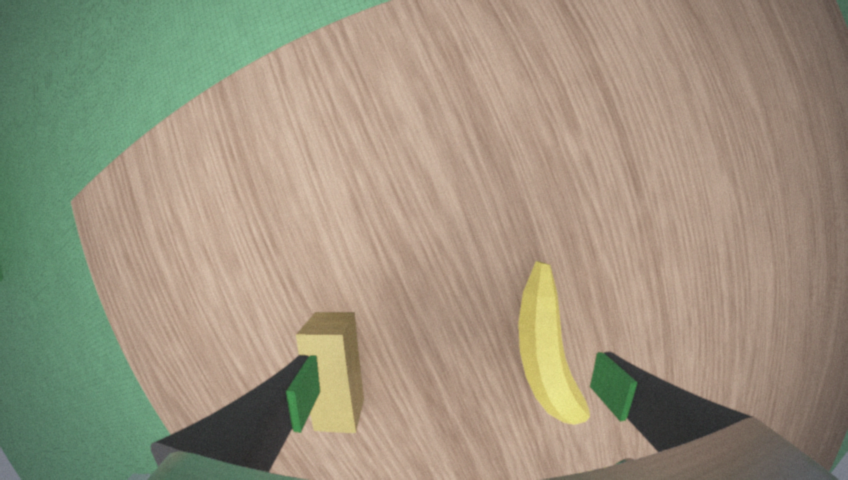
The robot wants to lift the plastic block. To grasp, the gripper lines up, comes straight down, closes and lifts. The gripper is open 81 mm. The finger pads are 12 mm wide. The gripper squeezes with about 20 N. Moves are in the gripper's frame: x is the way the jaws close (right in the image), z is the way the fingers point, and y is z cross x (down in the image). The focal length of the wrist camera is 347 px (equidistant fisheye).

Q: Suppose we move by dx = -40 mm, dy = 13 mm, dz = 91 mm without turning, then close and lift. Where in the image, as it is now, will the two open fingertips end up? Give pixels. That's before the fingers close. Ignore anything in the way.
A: (295, 310) and (441, 316)

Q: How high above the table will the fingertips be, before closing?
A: 10 mm

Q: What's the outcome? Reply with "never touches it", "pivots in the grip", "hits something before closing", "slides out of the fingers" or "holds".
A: slides out of the fingers

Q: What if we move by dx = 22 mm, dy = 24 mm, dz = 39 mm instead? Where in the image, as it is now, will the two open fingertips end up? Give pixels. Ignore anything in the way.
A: (402, 380) and (587, 372)

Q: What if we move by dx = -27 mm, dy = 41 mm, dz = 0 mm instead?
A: (260, 463) and (493, 477)

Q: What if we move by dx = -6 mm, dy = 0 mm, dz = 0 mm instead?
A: (300, 371) and (576, 371)

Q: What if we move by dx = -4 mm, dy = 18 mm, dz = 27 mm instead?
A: (331, 379) and (544, 379)

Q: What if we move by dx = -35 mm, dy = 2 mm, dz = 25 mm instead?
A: (249, 336) and (470, 347)

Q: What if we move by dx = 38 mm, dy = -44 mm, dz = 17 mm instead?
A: (453, 217) and (670, 226)

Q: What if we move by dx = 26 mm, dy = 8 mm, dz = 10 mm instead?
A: (410, 385) and (635, 370)
